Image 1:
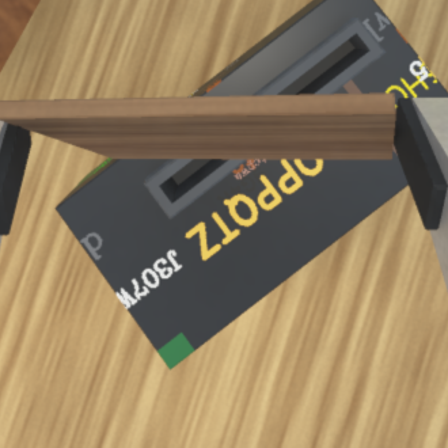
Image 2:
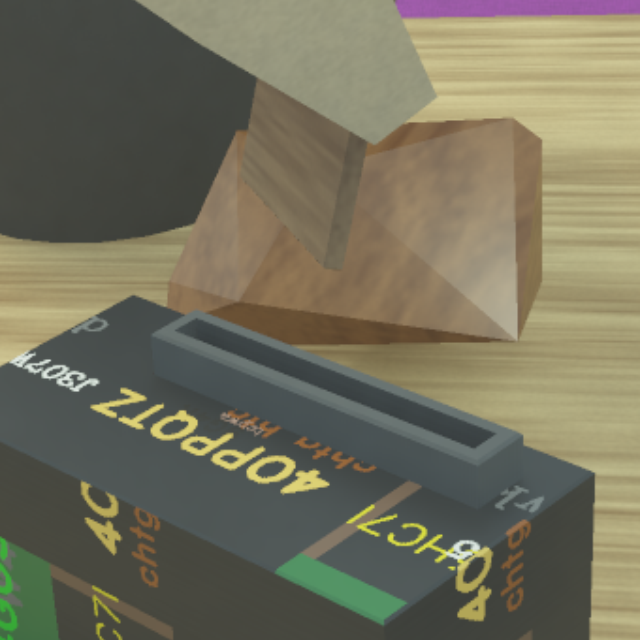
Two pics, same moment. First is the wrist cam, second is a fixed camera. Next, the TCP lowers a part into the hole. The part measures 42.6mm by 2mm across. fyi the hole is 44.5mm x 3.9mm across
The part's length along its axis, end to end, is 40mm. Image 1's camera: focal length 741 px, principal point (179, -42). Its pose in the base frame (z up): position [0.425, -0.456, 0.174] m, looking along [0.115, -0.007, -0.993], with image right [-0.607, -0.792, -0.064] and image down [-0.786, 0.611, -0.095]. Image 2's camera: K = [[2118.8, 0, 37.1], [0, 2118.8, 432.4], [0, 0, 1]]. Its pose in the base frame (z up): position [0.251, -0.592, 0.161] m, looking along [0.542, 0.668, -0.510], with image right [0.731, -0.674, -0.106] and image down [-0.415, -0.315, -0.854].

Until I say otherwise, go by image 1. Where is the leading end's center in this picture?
(246, 152)
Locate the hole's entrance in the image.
(264, 118)
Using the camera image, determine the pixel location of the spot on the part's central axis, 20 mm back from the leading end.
(220, 133)
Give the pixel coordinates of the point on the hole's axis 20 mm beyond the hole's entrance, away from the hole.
(271, 133)
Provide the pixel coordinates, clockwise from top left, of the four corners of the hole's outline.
(158, 185), (356, 32), (370, 50), (172, 204)
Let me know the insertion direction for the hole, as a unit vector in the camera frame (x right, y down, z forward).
[0.06, 0.10, 0.99]
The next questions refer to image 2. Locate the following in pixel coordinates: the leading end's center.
(286, 220)
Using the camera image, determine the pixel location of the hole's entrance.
(326, 379)
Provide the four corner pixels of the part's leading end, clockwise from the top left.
(239, 177), (255, 179), (342, 271), (322, 268)
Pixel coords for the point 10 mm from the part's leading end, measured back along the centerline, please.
(303, 131)
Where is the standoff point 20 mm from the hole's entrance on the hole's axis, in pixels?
(319, 220)
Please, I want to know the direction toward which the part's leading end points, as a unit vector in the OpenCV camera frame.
[-0.15, 0.94, 0.31]
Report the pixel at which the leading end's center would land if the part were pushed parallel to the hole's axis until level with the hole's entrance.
(293, 367)
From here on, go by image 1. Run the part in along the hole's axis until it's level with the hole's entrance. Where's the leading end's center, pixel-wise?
(243, 135)
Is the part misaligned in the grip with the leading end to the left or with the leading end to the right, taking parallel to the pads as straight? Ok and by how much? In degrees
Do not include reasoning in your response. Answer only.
14 degrees right
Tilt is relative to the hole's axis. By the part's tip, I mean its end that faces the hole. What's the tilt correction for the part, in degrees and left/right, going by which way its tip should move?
11° left
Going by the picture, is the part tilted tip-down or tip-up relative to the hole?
tip-down
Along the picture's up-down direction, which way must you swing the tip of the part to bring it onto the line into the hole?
Upward
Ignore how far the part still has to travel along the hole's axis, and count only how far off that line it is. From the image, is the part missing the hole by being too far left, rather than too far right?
Yes
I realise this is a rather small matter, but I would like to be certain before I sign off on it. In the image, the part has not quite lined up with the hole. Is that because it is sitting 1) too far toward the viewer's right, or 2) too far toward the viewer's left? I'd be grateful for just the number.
2
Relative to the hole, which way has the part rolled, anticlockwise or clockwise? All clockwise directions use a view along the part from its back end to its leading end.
Clockwise
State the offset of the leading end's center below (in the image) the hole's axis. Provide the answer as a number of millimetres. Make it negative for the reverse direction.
3
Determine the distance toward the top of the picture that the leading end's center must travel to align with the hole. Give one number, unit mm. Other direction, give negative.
3
